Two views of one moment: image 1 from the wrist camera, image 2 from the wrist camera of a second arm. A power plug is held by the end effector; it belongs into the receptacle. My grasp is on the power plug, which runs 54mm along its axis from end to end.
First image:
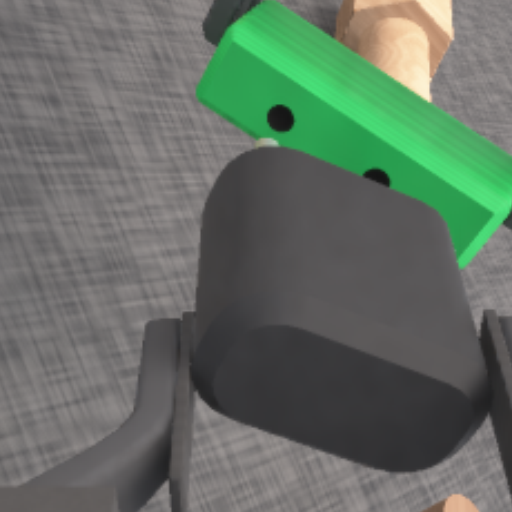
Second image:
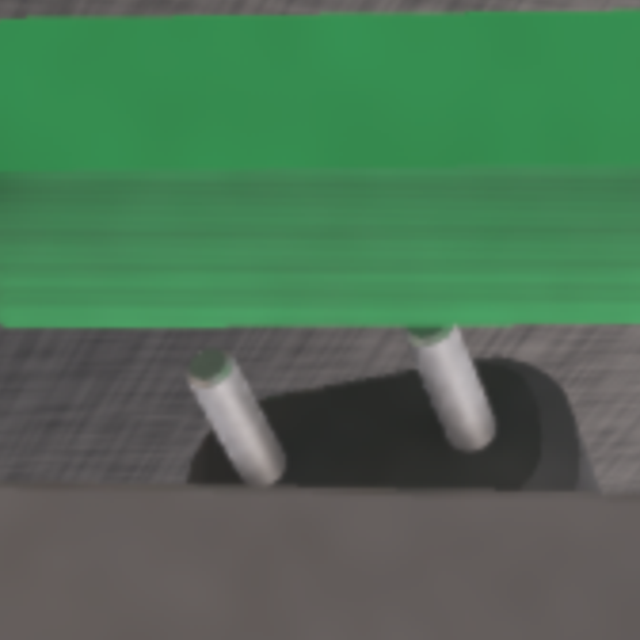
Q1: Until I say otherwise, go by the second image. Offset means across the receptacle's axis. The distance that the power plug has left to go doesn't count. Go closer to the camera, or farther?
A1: Farther.
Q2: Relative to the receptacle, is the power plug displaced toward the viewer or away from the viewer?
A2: Toward the viewer
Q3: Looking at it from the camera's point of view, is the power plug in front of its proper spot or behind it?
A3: front
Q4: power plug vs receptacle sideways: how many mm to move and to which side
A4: 1.2 mm, left
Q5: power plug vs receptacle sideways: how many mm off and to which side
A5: 1.2 mm, right
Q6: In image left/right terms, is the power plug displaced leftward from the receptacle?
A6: No
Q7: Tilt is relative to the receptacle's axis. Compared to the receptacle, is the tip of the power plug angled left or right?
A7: Left.
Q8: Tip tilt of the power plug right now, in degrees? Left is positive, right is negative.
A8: +20°
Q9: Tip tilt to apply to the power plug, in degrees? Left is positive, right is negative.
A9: -20°
